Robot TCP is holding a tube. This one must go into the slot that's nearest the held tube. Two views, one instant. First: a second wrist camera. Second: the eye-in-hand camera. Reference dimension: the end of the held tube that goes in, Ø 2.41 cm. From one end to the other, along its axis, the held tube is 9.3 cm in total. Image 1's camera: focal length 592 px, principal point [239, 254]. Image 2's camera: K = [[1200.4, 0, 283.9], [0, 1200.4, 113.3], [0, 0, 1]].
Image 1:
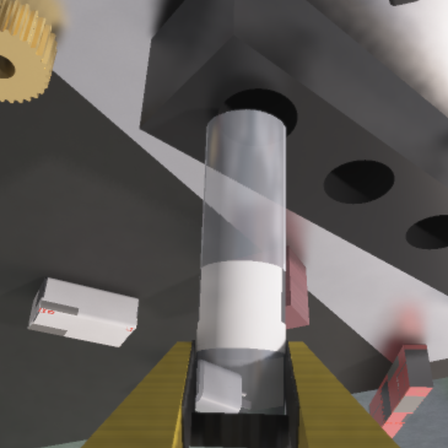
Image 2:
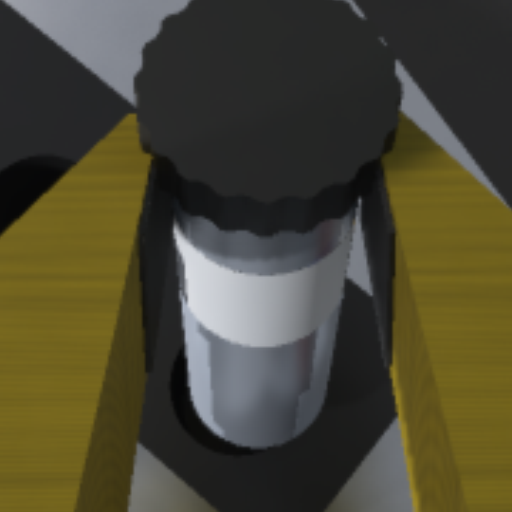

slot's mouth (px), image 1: [257, 119]
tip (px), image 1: [246, 128]
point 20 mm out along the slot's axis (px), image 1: [258, 169]
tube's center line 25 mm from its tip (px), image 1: [244, 204]
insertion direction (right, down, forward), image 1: [0.01, -0.85, 0.53]
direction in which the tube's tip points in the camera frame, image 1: [0.02, -0.96, 0.30]
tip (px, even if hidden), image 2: [258, 382]
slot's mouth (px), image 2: [238, 384]
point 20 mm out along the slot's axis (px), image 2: [236, 372]
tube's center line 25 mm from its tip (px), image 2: [260, 325]
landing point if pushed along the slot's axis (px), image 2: [258, 384]
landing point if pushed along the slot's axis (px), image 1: [246, 118]
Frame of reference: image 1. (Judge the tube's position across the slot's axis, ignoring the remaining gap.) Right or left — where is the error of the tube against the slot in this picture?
Left
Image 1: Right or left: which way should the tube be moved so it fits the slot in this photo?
right
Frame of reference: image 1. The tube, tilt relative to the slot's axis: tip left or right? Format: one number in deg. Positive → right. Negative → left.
1
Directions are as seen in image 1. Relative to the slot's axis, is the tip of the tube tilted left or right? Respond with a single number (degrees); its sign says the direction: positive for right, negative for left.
1
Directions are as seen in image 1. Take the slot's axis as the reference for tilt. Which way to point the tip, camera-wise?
Away from the camera.
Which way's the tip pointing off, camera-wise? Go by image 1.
Toward the camera.
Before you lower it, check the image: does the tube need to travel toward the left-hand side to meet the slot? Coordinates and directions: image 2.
Yes
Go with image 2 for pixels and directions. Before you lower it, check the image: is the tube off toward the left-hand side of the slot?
No
